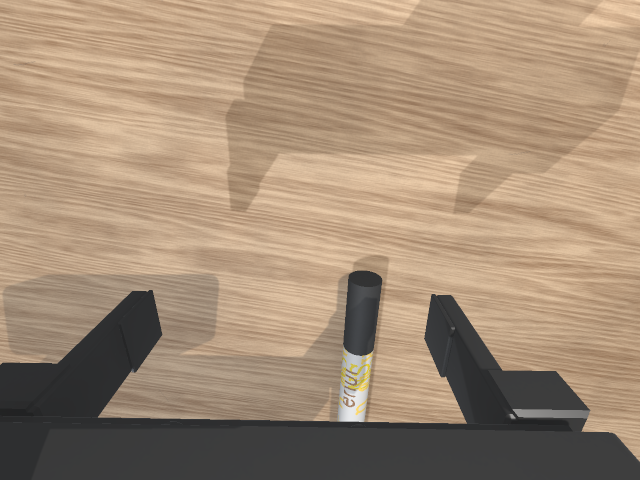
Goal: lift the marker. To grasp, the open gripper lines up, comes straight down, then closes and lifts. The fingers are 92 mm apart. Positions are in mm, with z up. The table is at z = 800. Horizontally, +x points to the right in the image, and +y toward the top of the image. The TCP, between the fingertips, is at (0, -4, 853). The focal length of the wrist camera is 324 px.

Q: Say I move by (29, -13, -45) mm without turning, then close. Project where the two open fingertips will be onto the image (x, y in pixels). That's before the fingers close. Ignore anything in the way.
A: (266, 281) and (457, 283)

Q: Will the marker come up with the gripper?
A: Yes.

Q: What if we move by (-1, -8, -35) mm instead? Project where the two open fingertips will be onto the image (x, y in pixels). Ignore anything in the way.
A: (197, 281) and (400, 284)

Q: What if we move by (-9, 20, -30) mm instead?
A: (162, 228) and (390, 231)
